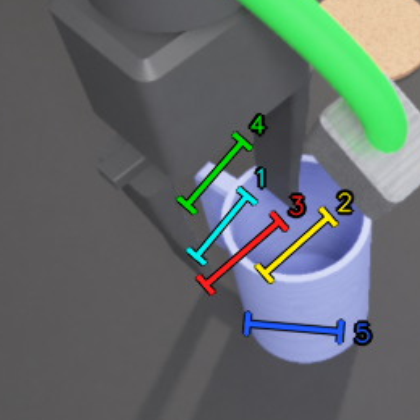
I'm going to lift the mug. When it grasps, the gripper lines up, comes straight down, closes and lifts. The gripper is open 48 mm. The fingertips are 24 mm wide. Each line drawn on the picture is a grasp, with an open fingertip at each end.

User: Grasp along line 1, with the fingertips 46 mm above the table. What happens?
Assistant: It's held firmly, and lifts cleanly.
